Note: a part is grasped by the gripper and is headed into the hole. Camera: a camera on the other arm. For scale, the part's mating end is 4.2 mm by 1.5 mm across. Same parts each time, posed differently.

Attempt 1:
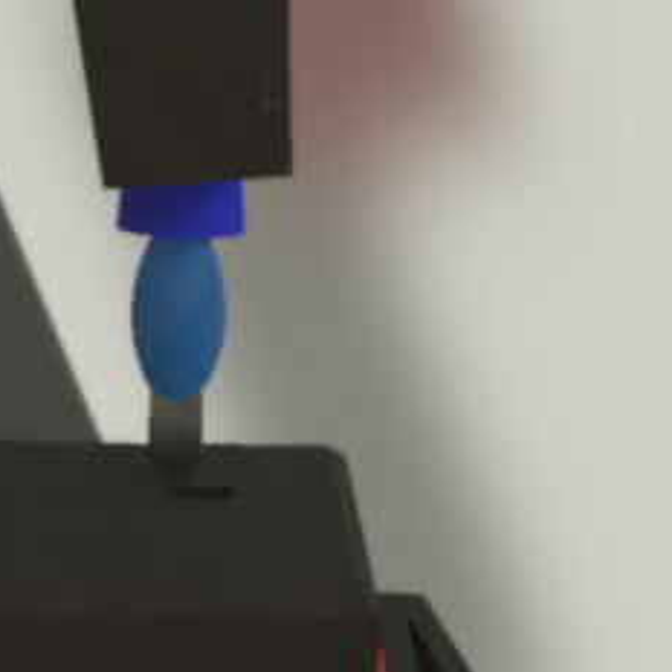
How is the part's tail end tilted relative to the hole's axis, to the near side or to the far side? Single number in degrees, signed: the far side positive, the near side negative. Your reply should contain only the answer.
7
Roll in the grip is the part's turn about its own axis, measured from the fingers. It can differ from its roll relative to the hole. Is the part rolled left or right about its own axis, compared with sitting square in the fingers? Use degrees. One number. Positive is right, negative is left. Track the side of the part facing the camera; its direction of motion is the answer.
0
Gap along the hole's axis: 1.1 mm

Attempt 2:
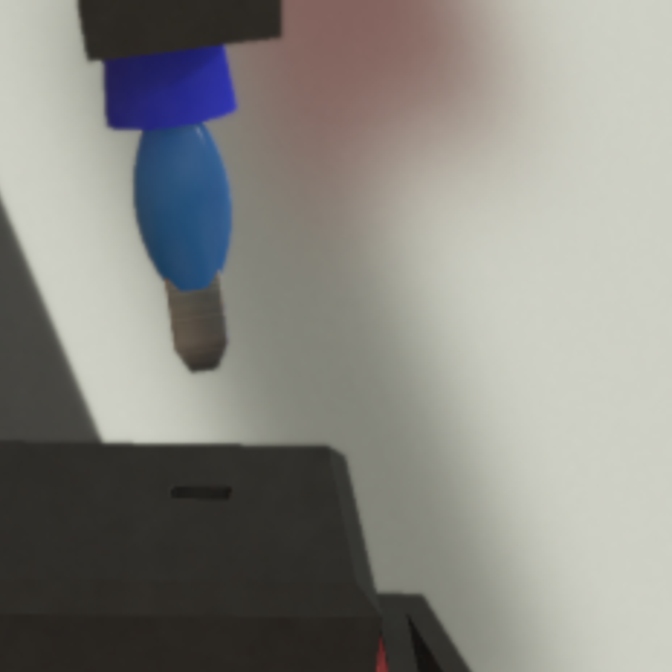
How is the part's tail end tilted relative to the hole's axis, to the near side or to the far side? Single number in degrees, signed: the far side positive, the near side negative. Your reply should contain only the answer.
1
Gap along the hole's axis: 8.8 mm

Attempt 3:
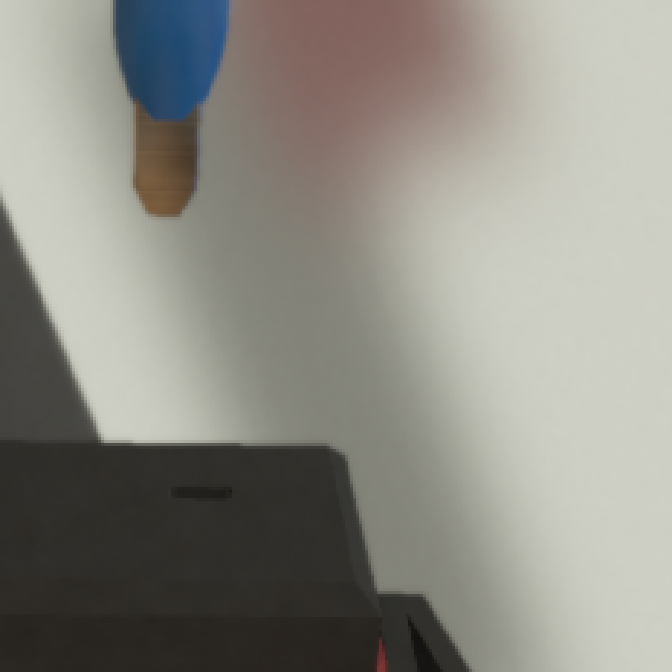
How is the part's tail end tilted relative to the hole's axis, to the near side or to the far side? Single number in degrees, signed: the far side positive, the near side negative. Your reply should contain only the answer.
-7
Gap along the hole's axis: 24.5 mm

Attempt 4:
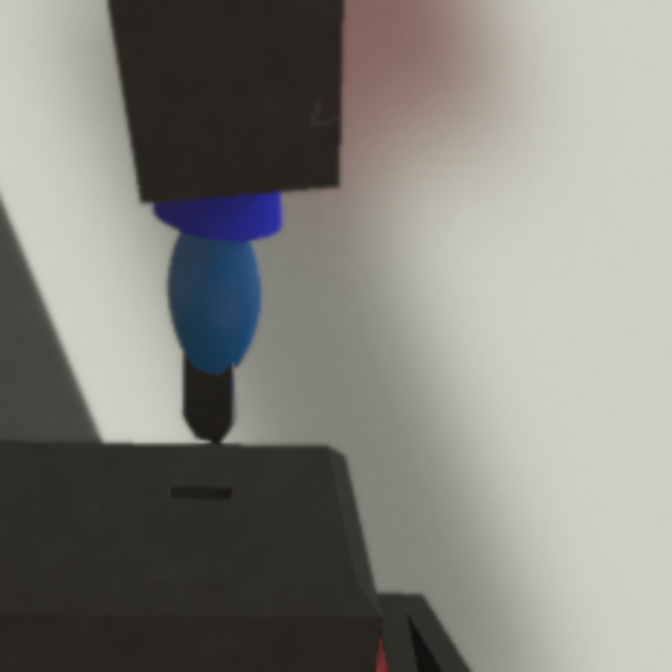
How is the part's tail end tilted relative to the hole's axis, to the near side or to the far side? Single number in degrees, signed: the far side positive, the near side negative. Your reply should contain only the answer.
-11
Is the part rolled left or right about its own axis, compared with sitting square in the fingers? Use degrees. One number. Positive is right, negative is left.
-22
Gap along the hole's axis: 3.9 mm
